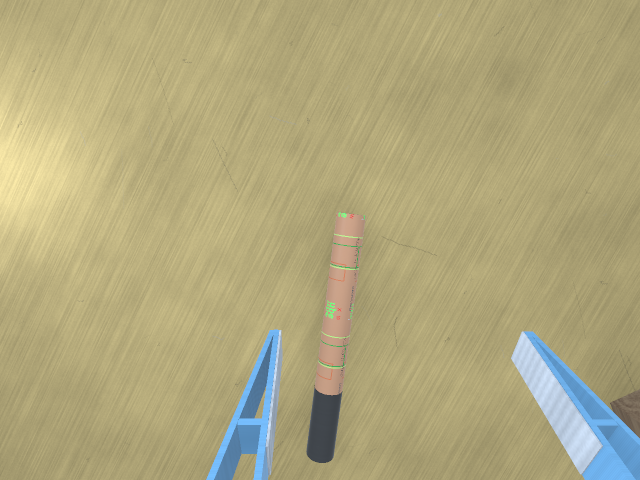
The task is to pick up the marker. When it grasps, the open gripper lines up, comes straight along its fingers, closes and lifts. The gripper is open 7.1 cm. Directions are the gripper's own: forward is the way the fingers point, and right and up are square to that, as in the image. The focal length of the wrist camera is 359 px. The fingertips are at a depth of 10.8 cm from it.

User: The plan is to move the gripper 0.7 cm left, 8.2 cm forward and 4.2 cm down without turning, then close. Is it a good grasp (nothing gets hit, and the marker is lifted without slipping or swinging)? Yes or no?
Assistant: Yes

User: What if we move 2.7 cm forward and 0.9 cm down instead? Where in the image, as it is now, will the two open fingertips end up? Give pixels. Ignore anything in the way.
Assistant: (288, 307) and (475, 308)
